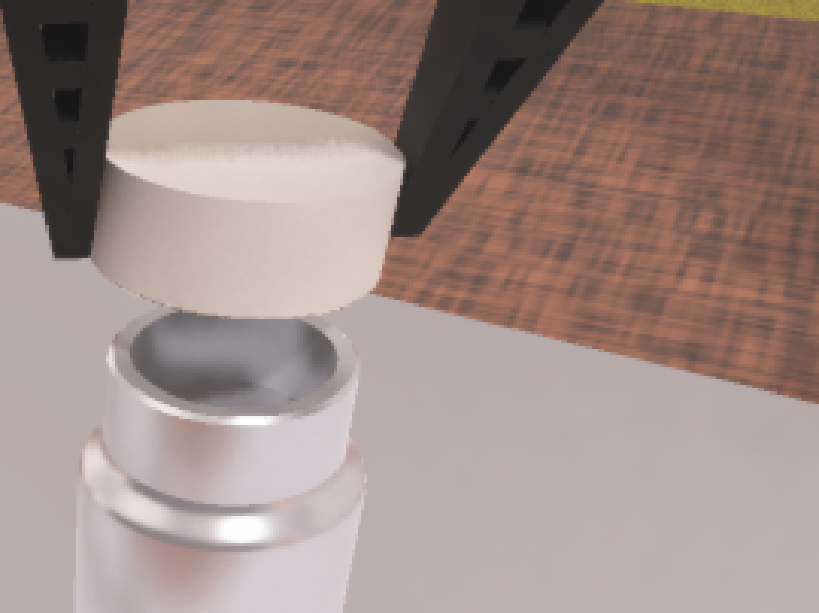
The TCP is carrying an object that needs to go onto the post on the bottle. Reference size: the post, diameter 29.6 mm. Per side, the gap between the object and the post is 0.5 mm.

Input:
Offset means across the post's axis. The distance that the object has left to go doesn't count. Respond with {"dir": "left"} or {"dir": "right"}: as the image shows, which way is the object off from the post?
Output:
{"dir": "left"}
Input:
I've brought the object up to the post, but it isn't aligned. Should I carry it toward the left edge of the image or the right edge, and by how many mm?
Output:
The right edge, 1.3 mm
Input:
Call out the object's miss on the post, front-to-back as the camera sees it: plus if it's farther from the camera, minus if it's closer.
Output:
+6.6 mm
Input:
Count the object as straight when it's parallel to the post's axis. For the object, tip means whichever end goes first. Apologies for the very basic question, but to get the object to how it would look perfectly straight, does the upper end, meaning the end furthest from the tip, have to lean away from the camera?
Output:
No
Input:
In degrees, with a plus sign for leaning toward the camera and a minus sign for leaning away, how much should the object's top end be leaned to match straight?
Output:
+4.3°
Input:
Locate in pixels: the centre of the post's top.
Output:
(232, 353)
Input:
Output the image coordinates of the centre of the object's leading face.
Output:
(231, 257)
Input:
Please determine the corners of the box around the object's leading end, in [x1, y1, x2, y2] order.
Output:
[88, 204, 379, 320]
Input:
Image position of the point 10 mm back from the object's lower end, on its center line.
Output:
(245, 174)
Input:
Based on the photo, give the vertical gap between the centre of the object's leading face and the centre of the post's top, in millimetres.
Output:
8.9 mm
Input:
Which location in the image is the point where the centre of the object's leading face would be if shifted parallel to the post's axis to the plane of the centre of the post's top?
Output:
(224, 325)
